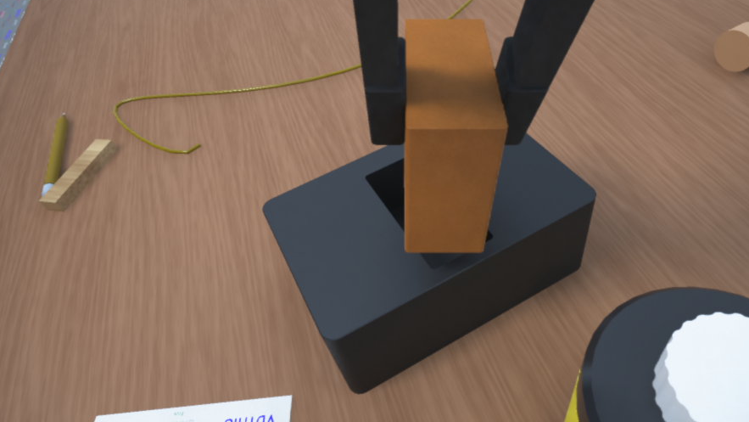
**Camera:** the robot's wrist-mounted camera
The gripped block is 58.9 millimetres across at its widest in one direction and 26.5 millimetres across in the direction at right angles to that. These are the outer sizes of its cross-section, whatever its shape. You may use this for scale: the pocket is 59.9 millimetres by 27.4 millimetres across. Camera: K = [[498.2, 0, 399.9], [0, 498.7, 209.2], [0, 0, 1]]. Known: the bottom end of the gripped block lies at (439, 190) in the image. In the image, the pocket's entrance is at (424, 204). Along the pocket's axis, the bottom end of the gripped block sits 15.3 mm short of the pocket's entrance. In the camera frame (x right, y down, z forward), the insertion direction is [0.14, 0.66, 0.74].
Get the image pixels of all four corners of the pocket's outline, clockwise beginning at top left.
(363, 176), (417, 151), (494, 237), (432, 270)
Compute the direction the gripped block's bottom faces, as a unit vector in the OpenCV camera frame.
[0.00, 0.68, 0.74]
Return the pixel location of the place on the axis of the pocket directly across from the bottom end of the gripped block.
(420, 178)
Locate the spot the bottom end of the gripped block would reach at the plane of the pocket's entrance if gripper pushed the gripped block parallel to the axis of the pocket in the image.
(442, 216)
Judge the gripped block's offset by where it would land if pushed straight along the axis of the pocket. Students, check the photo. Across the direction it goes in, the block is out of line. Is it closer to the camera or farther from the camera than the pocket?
Closer
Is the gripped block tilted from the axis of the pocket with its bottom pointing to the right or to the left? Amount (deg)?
8° left
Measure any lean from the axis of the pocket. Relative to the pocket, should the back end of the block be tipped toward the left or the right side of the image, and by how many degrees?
Toward the left side, 8 degrees
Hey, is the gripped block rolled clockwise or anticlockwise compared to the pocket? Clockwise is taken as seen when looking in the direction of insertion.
Clockwise
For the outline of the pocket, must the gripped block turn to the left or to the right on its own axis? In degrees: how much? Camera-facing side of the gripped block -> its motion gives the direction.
28° right
